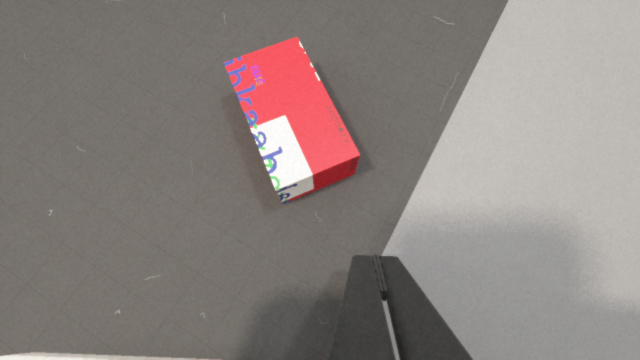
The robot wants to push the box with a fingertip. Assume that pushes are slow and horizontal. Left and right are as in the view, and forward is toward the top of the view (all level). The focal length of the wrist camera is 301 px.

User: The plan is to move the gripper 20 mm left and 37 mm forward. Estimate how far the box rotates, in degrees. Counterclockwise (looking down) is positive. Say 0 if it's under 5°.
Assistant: 0
